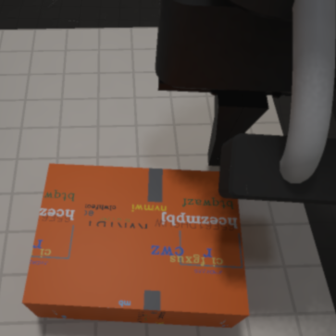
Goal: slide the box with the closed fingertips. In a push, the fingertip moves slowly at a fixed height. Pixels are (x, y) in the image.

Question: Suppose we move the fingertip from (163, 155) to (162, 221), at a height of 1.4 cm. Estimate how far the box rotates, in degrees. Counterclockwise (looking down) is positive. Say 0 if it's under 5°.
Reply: -8
